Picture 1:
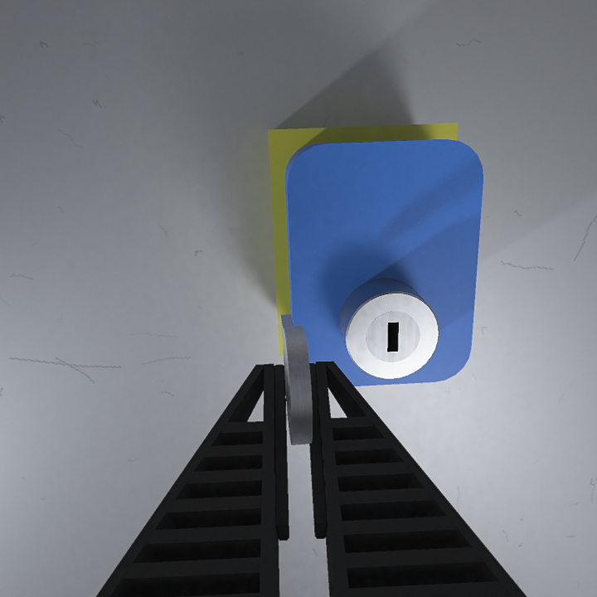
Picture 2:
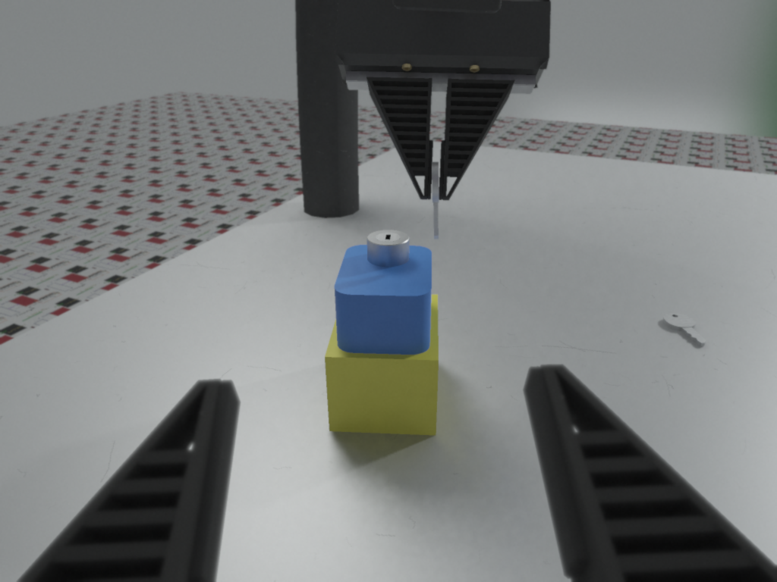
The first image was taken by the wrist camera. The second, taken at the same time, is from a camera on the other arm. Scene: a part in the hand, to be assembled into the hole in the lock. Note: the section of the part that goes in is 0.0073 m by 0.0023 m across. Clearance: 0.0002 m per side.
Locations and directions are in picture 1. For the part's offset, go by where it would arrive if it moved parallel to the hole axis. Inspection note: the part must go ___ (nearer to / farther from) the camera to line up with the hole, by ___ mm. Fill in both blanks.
Farther from, 13 mm
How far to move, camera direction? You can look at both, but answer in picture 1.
13 mm away from the camera.
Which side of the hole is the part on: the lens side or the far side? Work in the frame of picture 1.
the lens side
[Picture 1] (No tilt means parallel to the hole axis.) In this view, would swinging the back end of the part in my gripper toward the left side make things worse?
No
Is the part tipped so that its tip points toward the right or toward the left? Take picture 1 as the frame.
Its tip points toward the left.
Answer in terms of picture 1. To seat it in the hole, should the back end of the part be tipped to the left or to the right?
left
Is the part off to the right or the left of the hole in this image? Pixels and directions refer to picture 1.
The left
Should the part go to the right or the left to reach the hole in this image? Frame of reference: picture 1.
The right
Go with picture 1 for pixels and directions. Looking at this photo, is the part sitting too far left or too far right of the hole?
It's sitting too far left.
